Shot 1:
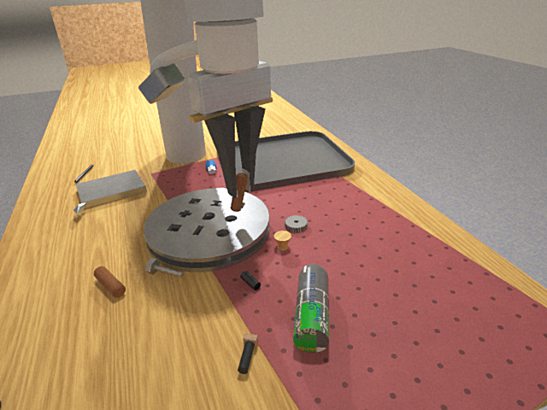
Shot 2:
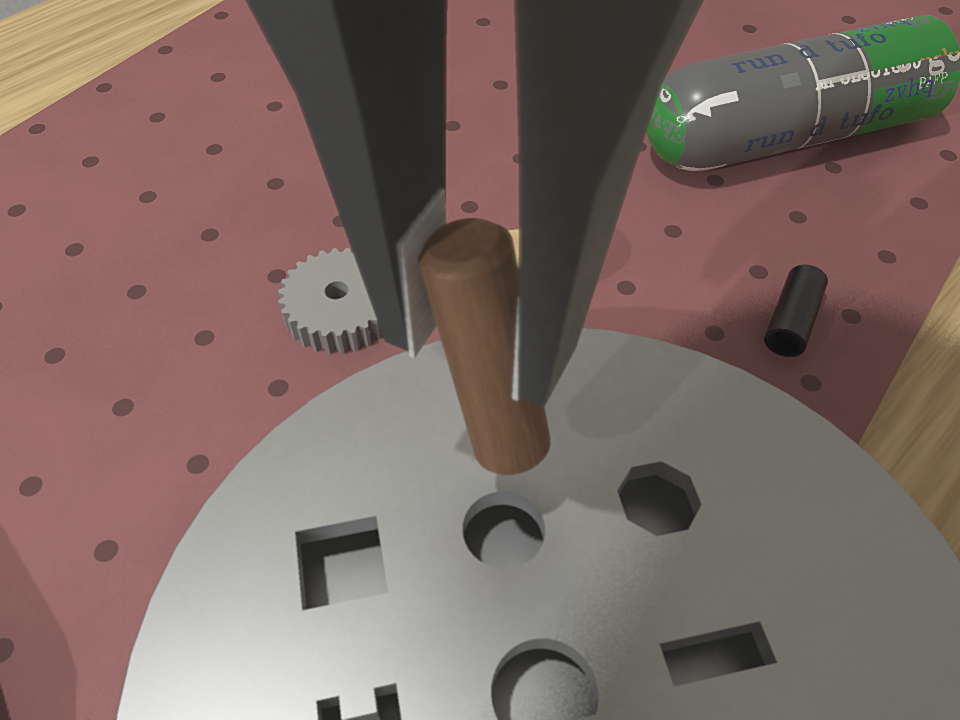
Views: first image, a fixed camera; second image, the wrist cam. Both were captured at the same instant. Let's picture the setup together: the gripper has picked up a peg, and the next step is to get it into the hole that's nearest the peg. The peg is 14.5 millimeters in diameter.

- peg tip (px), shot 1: (235, 210)
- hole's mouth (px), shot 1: (231, 218)
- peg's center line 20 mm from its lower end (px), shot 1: (238, 195)
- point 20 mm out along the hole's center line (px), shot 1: (229, 205)
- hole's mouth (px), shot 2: (503, 528)
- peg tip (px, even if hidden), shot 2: (513, 450)
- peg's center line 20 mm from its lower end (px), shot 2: (495, 375)
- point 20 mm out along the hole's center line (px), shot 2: (506, 480)
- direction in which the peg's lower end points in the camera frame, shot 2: [0.18, 0.72, 0.67]
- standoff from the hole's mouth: 15.5 mm
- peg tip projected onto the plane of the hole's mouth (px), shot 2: (510, 488)
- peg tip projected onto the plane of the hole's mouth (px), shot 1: (236, 220)

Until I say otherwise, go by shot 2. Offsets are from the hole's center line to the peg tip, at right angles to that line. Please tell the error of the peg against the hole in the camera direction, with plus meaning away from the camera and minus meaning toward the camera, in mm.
+8.8 mm

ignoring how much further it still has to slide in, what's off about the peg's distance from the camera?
it's too far

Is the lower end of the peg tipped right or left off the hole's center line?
right

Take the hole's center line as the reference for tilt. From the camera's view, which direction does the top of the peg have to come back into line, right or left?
Right

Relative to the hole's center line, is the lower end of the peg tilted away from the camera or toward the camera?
toward

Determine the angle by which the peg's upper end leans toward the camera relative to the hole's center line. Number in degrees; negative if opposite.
-10

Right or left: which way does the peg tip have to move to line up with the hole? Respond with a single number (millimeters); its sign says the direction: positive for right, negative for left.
-0.9

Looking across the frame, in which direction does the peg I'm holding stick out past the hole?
To the right.
